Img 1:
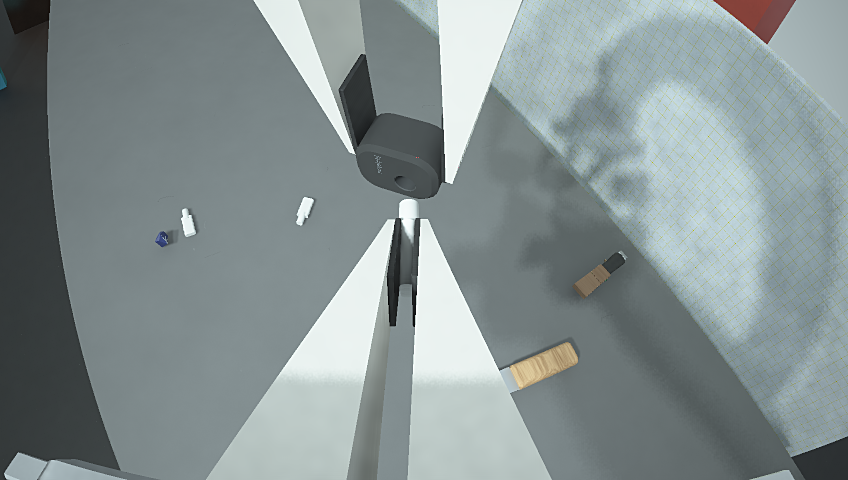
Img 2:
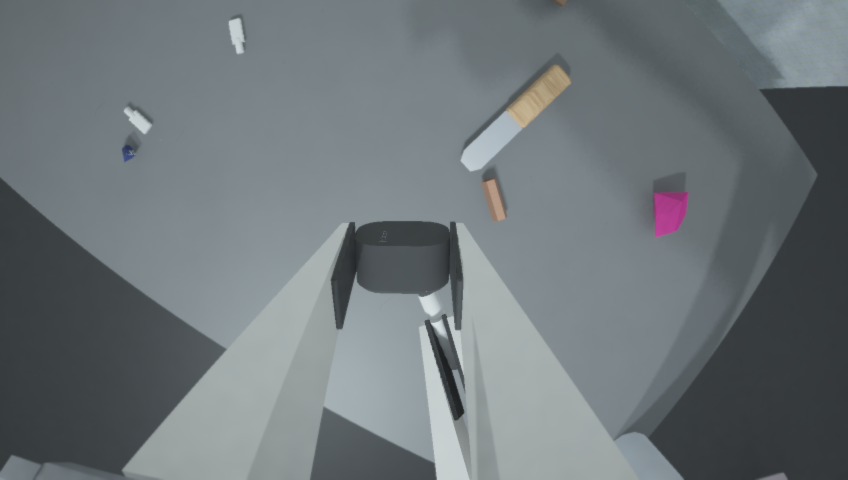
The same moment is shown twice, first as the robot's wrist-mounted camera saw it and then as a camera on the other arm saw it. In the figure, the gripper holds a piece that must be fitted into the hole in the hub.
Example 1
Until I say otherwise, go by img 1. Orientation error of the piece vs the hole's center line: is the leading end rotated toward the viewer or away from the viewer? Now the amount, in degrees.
6° away
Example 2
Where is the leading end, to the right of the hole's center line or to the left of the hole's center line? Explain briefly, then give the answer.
Leading end at [409, 204], hole at [404, 183]
Gap along the axis ≈ 6.1 mm
Pushed straight in, it lands at [416, 189]
Its miss has a component of 12.8 px to the right
Scale that way ≈ 3.06 px/mm
Offset = 12.8 / 3.06 = 4.2 mm
Final answer: Right
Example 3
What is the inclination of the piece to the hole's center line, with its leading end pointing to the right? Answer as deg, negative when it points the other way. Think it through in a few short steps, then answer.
Leading end at [409, 204]
30 mm back along its center line: [407, 291]
If it were straight, that would be at [371, 284]
The difference has a component of 35.0 px to the right
At about 3.42 px/mm, that's 35.0 / 3.42 = 10.2 mm
Its tail end leans asin(10.2 / 30) = 20° that way, so its leading end points to the left
Final answer: -20
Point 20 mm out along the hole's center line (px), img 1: [380, 233]
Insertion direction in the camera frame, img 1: [0.36, -0.82, 0.45]
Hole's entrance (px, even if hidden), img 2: [414, 276]
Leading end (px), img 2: [426, 291]
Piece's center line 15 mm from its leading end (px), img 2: [442, 328]
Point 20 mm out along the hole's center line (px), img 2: [414, 329]
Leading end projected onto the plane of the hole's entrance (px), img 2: [426, 275]
